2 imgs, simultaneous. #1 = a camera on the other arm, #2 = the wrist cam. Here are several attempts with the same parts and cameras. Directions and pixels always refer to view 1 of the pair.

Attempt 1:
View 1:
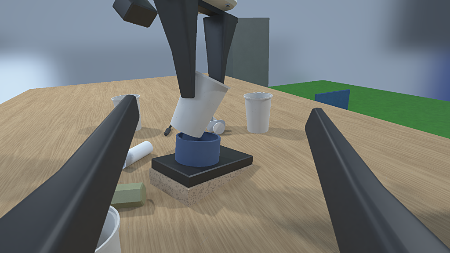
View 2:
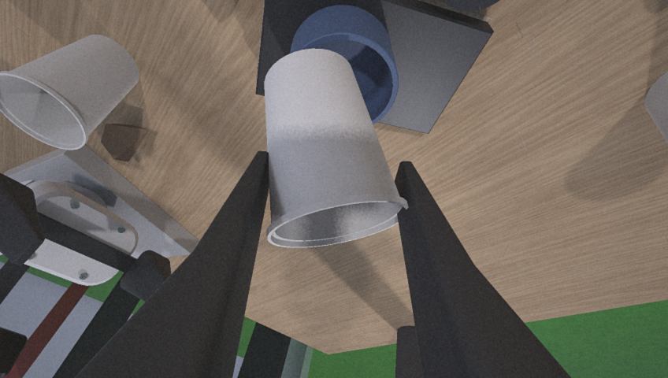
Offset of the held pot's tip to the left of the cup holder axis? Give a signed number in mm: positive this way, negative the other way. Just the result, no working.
13

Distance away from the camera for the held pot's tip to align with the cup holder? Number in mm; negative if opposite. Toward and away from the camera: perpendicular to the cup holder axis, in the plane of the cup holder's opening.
6

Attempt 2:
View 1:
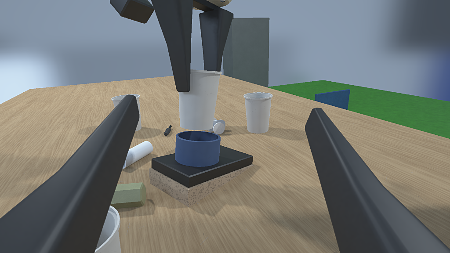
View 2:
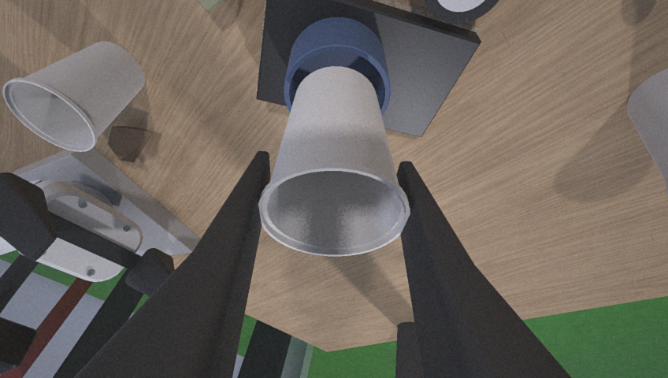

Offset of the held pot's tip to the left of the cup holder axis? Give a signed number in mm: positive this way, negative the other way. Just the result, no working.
3

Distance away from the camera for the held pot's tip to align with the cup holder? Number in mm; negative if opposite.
-1

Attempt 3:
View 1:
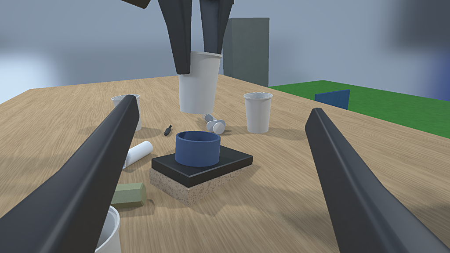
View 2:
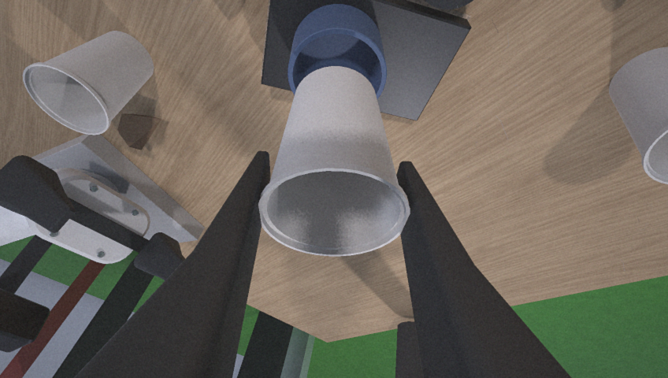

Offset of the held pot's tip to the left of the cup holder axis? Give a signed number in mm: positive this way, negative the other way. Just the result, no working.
4

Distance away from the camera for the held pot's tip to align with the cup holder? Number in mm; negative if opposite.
-1

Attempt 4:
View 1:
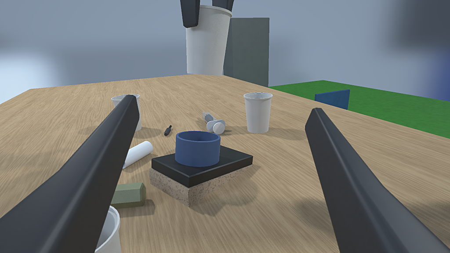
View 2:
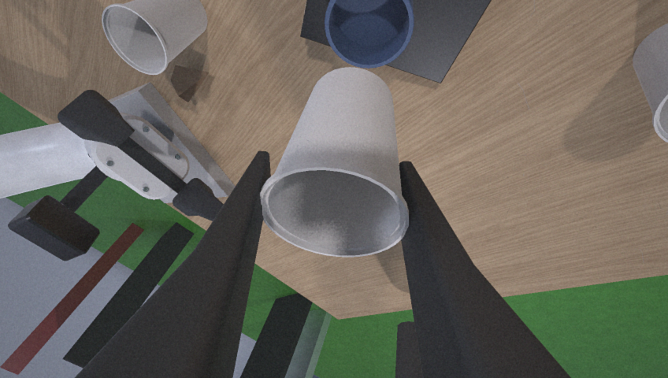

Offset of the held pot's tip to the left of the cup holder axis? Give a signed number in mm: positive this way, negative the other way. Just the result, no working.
-2

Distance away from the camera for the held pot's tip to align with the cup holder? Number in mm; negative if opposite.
4

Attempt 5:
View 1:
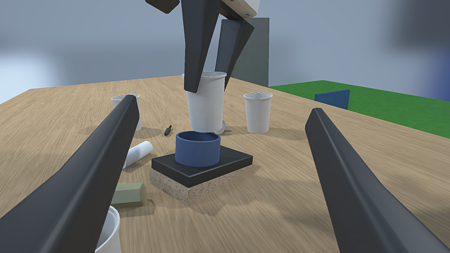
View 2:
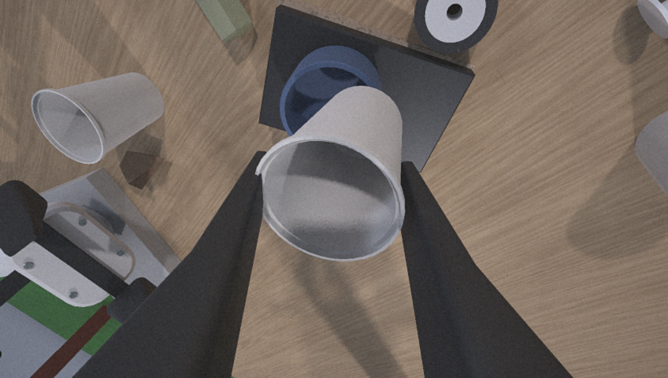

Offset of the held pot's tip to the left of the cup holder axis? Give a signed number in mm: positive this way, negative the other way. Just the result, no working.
-8

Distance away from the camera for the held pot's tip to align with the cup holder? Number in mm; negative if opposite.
-12

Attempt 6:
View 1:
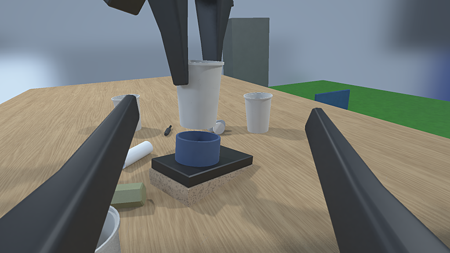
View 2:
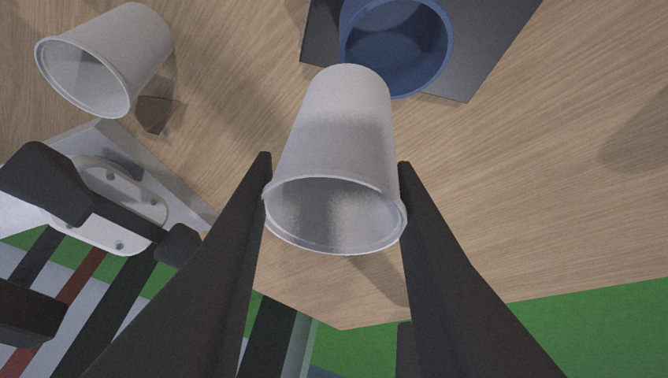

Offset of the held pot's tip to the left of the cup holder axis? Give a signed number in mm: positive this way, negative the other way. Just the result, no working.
1

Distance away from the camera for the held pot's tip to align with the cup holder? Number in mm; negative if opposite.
22
